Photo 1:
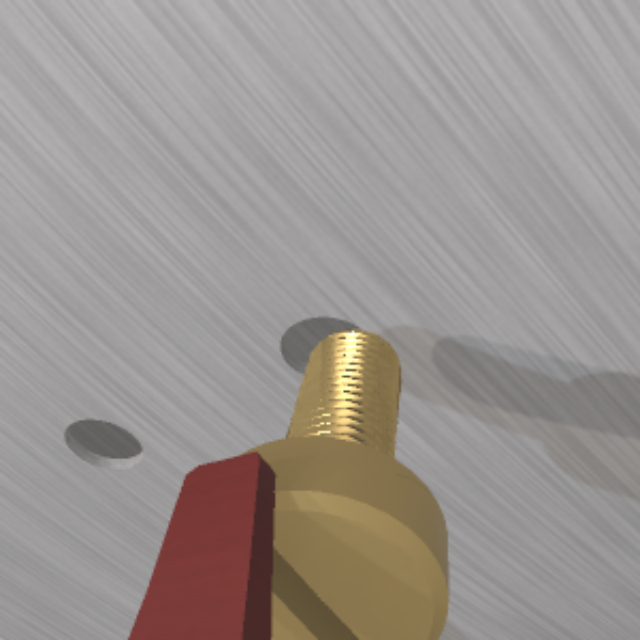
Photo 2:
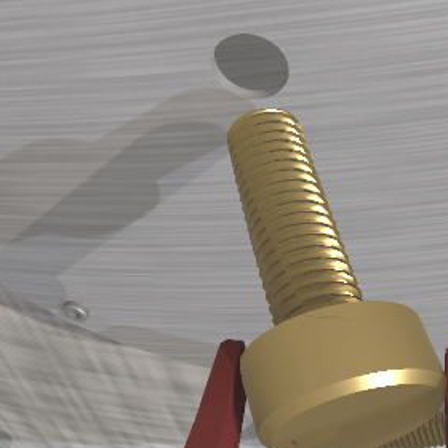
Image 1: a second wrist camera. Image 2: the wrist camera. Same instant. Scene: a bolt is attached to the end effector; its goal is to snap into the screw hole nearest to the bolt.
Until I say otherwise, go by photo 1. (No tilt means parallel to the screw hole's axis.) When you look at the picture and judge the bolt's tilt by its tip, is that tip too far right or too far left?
The tip is too far right.

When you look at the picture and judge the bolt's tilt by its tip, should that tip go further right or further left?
The tip should go further left.
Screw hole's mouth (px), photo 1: (326, 349)

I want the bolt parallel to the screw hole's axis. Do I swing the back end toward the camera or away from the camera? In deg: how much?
Away, 22°

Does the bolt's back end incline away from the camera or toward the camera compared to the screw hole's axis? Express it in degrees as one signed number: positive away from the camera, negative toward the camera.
-22
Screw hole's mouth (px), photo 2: (249, 67)
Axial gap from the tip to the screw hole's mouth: 8.8 mm
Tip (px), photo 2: (263, 133)
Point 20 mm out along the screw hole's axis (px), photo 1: (316, 463)
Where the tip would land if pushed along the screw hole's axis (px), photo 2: (272, 99)
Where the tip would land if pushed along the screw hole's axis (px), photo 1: (357, 322)
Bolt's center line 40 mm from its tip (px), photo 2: (335, 361)
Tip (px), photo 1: (355, 369)
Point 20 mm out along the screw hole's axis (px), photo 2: (223, 148)

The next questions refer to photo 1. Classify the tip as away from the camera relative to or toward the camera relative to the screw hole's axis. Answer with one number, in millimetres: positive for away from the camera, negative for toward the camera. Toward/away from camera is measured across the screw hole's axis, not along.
-5.9

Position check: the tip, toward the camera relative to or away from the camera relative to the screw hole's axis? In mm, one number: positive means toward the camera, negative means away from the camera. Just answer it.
+5.9
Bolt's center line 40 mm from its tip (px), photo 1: (320, 549)
